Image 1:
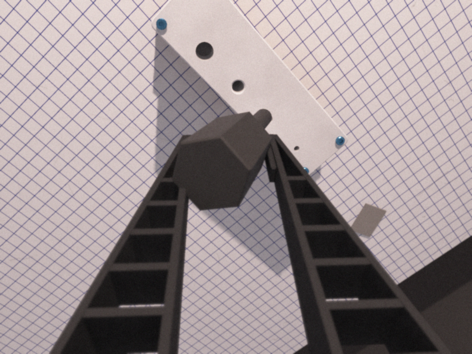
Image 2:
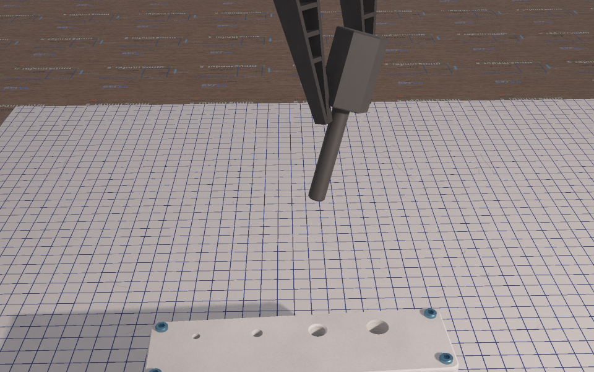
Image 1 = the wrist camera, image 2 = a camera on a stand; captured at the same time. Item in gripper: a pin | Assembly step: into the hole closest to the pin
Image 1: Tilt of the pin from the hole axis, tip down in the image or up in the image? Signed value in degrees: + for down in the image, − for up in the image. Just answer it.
+3

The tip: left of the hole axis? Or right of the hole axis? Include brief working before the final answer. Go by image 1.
Tip at x=263, y=116, hole at x=238, y=86
Gap along the axis ≈ 75.4 mm
Pushed straight in, it lands at x=243, y=85
Its miss has a component of 5.1 px right
Scale that way ≈ 1.59 px/mm
Offset = 5.1 / 1.59 = 3.2 mm
=> right

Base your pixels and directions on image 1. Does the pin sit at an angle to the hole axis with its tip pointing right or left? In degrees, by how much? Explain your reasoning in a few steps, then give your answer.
Tip at x=263, y=116
50 mm back along its center line: x=233, y=150
If it were straight, that would be at x=291, y=158
The difference has a component of 56.9 px left
At about 3.21 px/mm, that's 56.9 / 3.21 = 17.7 mm
Its back end leans asin(17.7 / 50) = 21° that way, so its tip points right
=> right, 21°
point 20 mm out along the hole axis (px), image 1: x=241, y=93
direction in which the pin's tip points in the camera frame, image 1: [0.27, -0.36, 0.89]
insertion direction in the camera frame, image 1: [-0.09, -0.41, 0.91]
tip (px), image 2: x=315, y=199
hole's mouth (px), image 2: x=317, y=329
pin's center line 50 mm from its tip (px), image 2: x=347, y=86
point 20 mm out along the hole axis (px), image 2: x=318, y=297
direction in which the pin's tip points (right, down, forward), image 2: [-0.26, 0.93, 0.25]
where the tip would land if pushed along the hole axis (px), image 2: x=314, y=334
